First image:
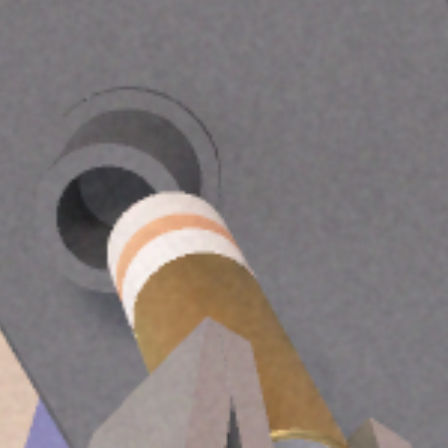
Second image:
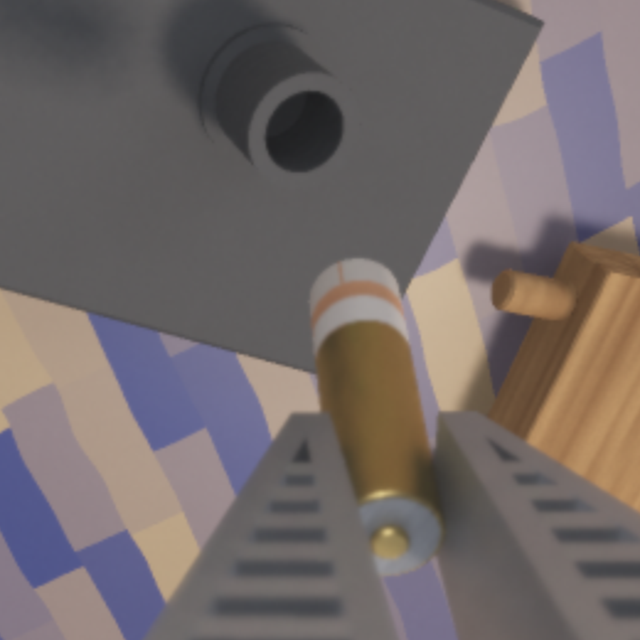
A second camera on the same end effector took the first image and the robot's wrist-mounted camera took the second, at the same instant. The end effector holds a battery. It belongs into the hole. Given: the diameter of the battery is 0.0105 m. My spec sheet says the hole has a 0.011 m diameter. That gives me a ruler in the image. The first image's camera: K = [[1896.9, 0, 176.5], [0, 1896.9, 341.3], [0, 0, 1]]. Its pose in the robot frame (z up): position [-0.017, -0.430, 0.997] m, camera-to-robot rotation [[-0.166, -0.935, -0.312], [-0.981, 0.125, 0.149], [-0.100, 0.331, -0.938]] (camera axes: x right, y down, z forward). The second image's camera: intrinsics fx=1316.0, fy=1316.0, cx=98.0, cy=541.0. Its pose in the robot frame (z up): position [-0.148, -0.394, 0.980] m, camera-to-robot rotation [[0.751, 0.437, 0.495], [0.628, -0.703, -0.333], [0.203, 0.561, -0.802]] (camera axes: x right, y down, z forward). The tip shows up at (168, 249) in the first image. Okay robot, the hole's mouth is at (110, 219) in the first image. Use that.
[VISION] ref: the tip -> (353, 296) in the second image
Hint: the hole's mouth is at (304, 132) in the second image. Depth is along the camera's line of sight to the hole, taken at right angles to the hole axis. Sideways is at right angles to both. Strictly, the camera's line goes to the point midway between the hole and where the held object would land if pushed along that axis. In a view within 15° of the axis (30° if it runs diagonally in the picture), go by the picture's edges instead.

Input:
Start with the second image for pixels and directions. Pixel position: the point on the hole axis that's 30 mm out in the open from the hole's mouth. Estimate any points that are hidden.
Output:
(390, 213)
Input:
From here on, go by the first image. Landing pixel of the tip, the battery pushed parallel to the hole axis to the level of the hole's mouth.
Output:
(199, 164)
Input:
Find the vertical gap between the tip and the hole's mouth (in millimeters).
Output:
29.3
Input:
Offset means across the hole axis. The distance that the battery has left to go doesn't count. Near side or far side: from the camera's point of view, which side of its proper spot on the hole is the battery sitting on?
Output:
Near side
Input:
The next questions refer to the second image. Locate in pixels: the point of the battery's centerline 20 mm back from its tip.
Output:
(367, 392)
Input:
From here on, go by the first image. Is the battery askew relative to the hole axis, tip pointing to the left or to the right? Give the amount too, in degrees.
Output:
17 degrees left
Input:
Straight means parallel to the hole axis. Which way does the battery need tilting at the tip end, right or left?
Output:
Right
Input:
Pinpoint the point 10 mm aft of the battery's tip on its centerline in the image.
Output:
(189, 295)
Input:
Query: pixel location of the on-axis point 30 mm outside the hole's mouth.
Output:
(63, 313)
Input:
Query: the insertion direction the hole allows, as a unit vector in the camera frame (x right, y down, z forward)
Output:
[0.10, -0.33, 0.94]
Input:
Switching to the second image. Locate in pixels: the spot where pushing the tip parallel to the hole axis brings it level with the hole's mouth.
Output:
(277, 208)
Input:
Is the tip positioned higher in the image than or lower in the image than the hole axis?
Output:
lower
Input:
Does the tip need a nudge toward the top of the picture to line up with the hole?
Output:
yes
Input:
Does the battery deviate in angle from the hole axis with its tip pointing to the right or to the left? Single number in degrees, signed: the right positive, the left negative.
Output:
+16
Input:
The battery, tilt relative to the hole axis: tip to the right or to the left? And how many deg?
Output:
16 degrees right
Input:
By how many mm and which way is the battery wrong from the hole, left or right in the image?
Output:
3.0 mm left
